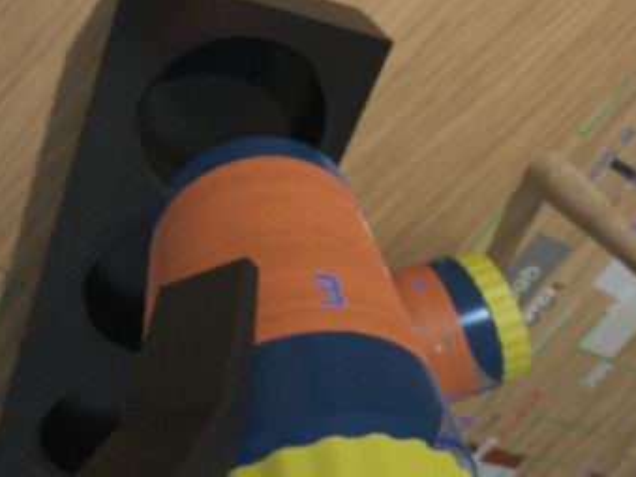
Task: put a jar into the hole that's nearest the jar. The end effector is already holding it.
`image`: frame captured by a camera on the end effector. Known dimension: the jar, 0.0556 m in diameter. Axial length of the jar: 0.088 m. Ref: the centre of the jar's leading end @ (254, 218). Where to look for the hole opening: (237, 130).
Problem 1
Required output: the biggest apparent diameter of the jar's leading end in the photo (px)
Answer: 184
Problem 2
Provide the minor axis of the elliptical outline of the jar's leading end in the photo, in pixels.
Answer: 146
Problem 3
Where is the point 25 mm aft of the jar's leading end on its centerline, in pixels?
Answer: (267, 288)
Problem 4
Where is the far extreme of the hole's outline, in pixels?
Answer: (255, 203)
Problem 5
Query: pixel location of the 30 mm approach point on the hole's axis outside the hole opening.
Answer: (251, 187)
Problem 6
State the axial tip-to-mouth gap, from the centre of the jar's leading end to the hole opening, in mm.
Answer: 33
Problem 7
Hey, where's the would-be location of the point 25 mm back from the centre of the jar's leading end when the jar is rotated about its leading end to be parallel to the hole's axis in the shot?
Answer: (271, 289)
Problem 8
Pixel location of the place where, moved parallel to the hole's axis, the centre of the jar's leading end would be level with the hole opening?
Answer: (239, 152)
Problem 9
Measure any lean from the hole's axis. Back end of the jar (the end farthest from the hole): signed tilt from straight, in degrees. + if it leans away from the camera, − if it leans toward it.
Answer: -2°
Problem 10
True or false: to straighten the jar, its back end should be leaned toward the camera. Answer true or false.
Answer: false
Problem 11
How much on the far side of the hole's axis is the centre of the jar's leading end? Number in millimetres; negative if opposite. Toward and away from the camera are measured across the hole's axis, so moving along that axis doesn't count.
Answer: +9
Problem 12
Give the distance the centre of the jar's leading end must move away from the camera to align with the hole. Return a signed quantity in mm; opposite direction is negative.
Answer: -9
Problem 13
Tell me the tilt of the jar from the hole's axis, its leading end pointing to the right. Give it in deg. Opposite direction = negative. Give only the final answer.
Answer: +2
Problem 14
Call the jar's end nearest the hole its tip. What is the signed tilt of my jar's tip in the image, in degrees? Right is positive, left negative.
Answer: 2°
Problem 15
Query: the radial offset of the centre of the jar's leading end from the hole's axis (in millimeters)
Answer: 9
